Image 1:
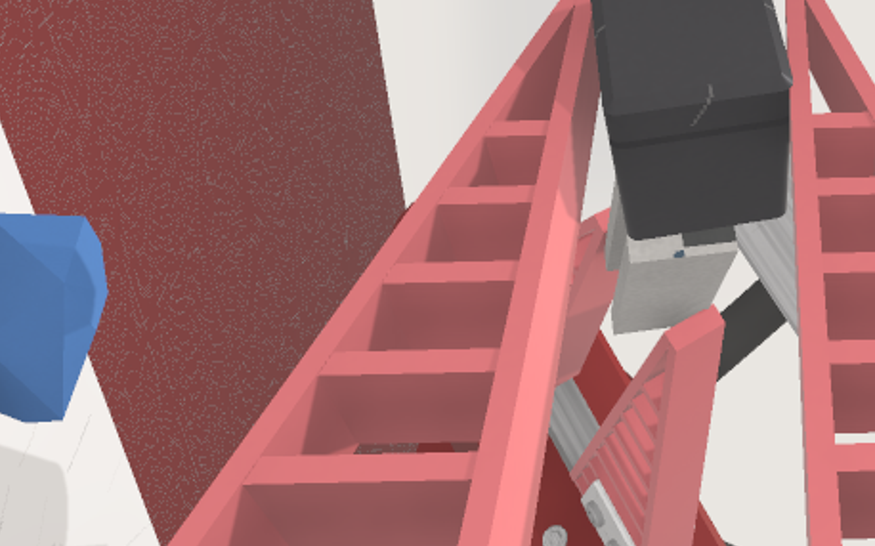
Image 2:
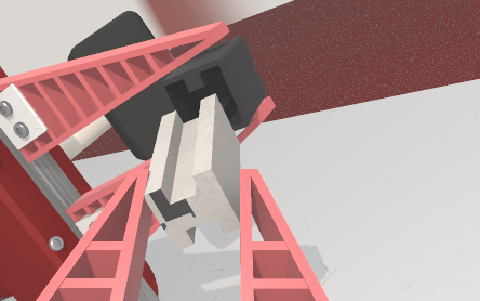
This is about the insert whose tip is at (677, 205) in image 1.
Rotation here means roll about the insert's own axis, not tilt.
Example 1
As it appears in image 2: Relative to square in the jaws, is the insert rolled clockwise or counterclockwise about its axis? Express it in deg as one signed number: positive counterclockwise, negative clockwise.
24
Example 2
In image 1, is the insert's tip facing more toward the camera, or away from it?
Toward
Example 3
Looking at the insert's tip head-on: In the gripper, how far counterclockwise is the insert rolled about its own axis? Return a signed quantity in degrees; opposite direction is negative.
-24
